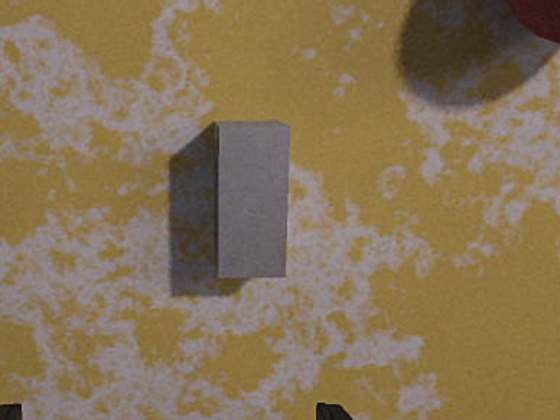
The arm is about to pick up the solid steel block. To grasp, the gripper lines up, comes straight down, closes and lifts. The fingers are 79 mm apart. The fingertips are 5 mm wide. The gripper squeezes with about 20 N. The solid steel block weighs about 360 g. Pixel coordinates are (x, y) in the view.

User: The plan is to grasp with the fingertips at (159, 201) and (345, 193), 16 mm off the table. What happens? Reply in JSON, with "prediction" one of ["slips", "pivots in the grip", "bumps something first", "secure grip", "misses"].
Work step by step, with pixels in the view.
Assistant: Way in: clear.
The fingers overlap it by 10 mm from their tips.
Width at the pads: 27 mm
Once gripped, the pads press on it head-on.
Weight: about 360 g
Center of mass: (248, 197), 1 mm horizontally from the middle of where it's gripped
The pads can hold that.
Answer: {"prediction": "secure grip"}
